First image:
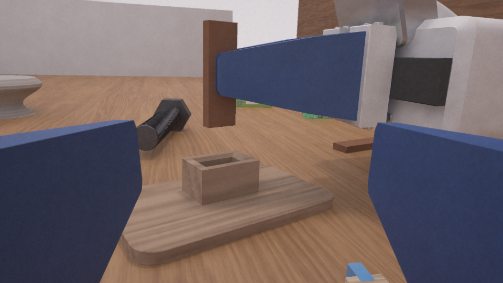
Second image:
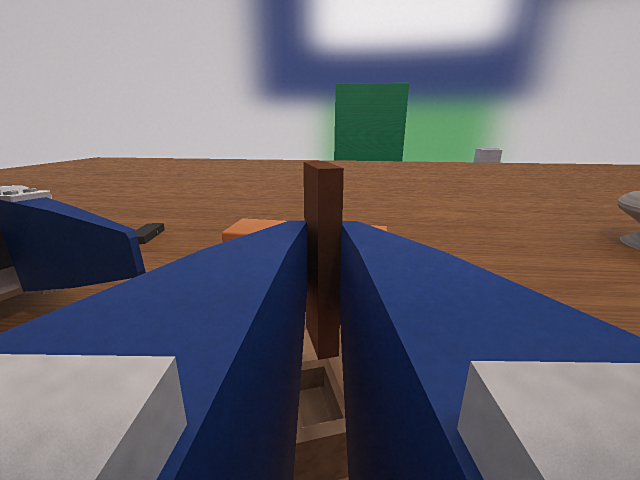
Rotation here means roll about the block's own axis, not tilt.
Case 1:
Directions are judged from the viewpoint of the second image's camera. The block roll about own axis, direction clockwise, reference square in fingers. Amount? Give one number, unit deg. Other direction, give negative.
-15
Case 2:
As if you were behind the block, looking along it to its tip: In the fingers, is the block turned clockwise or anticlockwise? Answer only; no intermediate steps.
anticlockwise
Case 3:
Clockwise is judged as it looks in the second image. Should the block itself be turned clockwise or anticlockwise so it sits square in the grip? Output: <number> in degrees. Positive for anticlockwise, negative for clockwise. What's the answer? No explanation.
-15
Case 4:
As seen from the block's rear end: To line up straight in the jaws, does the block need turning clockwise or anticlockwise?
clockwise
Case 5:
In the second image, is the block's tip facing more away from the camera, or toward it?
away
